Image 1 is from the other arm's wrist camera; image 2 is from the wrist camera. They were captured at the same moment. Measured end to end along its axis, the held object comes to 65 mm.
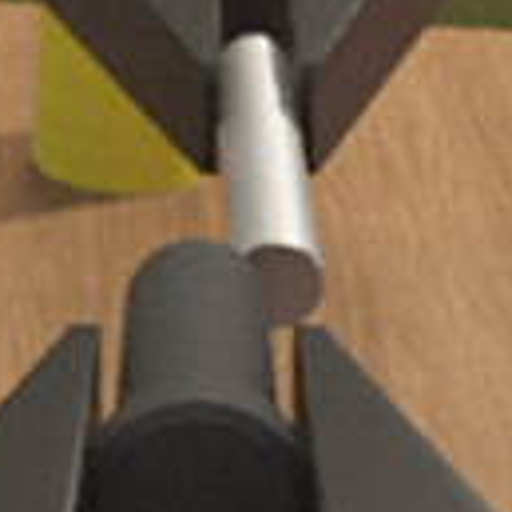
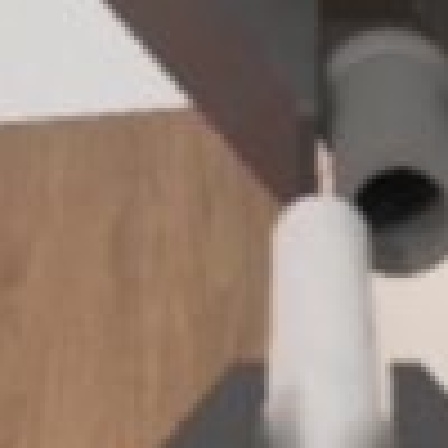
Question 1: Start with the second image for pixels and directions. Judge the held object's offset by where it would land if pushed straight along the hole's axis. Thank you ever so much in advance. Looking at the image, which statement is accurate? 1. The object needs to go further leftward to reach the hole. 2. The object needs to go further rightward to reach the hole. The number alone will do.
2
